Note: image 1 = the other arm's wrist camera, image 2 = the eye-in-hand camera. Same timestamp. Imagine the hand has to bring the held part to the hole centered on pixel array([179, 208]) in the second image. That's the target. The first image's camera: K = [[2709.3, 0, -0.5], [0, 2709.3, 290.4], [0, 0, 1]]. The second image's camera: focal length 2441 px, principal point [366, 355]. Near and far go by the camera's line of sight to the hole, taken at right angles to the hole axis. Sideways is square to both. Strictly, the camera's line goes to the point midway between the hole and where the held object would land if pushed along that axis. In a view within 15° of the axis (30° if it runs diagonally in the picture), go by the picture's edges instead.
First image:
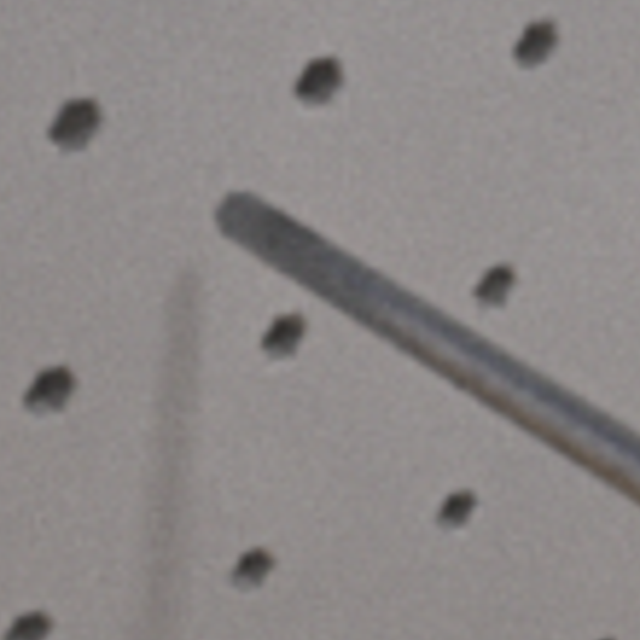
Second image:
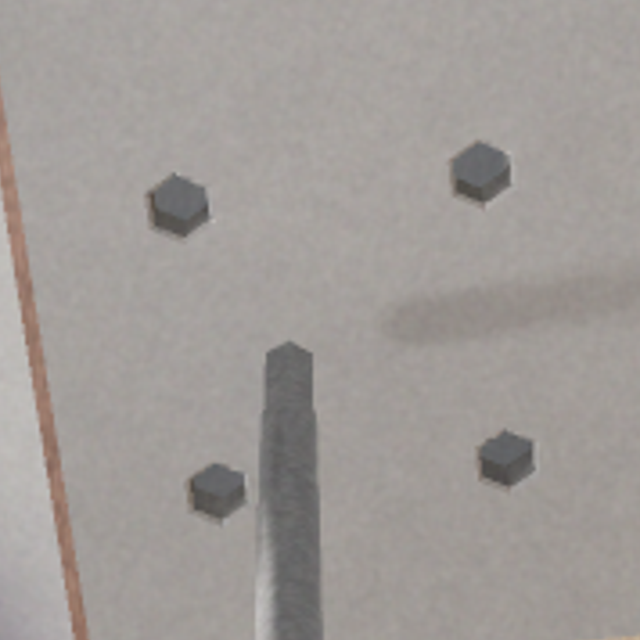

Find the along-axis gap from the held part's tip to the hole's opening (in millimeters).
4.6 mm

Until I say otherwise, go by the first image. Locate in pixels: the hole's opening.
[319, 85]

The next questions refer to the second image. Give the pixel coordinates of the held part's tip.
[288, 364]

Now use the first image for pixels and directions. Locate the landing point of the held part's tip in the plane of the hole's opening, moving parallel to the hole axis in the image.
[194, 186]

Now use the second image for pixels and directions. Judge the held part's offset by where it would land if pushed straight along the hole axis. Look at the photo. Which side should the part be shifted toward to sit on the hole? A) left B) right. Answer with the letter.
A

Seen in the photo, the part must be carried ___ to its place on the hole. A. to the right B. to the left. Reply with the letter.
B

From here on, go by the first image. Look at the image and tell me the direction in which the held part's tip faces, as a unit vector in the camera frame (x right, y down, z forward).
[-0.52, -0.39, 0.76]

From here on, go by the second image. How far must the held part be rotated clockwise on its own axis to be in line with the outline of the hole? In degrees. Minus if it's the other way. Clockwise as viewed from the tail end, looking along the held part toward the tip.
-7

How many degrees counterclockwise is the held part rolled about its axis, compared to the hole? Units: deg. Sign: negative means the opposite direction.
-7

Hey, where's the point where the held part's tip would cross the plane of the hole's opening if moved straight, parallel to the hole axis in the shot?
[288, 341]

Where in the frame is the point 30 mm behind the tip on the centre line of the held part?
[288, 556]

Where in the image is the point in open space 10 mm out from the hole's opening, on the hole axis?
[175, 252]

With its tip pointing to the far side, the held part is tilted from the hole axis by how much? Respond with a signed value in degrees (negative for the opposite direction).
-1

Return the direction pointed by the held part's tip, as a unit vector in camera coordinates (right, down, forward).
[-0.03, -0.36, 0.93]

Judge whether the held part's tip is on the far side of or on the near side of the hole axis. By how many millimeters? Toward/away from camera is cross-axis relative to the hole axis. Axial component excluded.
Far side, 9.5 mm

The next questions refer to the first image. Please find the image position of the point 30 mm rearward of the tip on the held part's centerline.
[514, 390]

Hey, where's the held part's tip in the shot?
[232, 210]

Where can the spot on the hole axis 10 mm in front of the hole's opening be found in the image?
[408, 135]

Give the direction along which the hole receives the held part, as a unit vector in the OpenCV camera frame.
[-0.53, -0.40, 0.74]
